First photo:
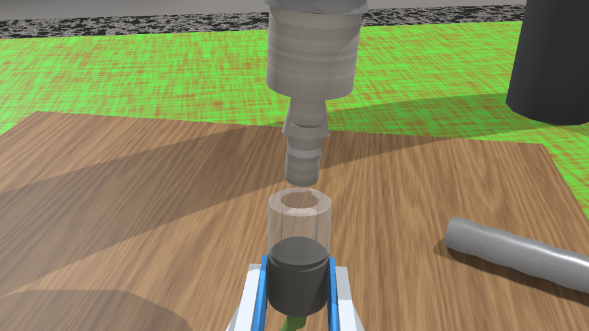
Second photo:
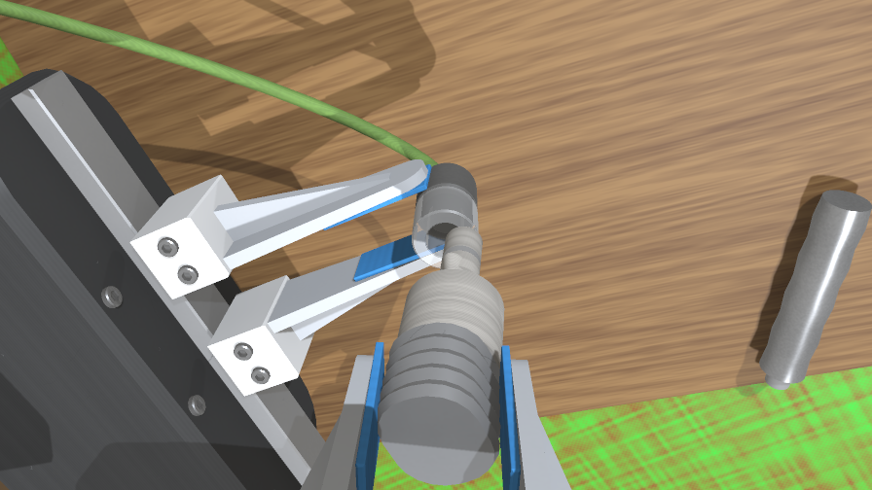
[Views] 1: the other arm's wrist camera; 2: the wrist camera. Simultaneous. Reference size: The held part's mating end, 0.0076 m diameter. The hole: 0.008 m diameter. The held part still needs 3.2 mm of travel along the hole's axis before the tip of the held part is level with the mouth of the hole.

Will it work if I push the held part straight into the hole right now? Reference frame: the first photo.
Not yet. Tilt the held part's back end 3.0° left and 6.3° away from the camera, pivoting on its tip. Shift the held part 4 mm towards the camera. Then guide it straight in.
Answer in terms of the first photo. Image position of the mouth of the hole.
(299, 199)
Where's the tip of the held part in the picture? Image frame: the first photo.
(301, 178)
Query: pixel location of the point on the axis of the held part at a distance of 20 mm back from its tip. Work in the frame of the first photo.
(308, 95)
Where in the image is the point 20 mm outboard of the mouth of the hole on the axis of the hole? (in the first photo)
(302, 112)
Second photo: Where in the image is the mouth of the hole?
(445, 240)
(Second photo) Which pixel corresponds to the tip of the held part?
(464, 241)
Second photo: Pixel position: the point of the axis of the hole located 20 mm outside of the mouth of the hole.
(443, 291)
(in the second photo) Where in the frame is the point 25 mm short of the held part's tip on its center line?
(453, 318)
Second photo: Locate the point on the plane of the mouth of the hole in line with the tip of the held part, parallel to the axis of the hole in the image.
(463, 234)
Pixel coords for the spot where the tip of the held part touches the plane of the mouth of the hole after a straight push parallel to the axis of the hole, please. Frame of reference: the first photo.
(301, 191)
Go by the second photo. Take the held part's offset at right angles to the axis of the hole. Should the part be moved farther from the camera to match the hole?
Yes
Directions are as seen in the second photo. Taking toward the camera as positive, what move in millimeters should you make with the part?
-2 mm
